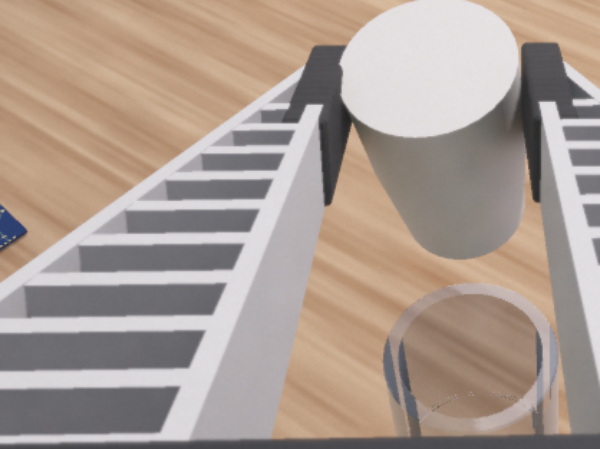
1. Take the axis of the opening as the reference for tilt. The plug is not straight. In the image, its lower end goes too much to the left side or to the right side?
right
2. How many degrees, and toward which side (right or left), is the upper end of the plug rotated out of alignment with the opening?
5.5° to the left
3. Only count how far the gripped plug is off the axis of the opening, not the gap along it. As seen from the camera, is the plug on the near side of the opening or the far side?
far
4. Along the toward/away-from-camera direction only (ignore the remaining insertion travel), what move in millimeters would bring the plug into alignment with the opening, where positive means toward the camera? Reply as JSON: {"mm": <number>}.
{"mm": 14.9}
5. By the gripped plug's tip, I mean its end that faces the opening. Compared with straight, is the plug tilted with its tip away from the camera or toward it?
It's tilted with its tip away from the camera.
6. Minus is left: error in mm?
1.4 mm
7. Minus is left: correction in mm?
-1.4 mm
